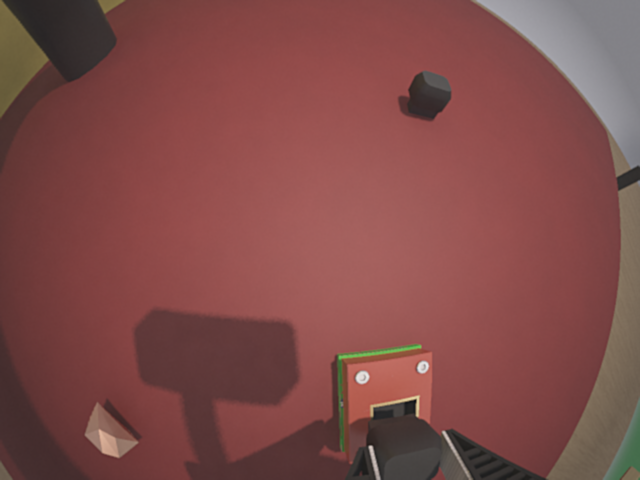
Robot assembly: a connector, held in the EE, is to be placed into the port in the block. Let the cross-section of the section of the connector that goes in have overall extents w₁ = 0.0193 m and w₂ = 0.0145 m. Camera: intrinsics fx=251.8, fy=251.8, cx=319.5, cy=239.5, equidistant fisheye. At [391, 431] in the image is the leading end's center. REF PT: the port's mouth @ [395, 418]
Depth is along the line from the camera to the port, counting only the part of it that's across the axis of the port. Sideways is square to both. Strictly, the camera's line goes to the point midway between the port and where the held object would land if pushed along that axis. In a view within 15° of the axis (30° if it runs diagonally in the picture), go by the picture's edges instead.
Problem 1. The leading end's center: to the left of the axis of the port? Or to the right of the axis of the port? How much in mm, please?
Left, 5.1 mm
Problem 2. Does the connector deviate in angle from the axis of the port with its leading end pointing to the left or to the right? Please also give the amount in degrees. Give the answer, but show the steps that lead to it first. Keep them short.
Leading end at [391, 431]
20 mm back along its center line: [405, 457]
If it were straight, that would be at [410, 455]
The difference has a component of 4.8 px to the left
At about 2.96 px/mm, that's 4.8 / 2.96 = 1.6 mm
Its rear end leans asin(1.6 / 20) = 5° that way, so its leading end points to the right
So: Right, 5°
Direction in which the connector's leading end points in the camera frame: [0.00, 0.23, 0.97]
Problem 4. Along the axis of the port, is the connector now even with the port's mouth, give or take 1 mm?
No
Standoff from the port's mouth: 5.0 mm
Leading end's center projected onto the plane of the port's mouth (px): [387, 426]
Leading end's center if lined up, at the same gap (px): [399, 422]
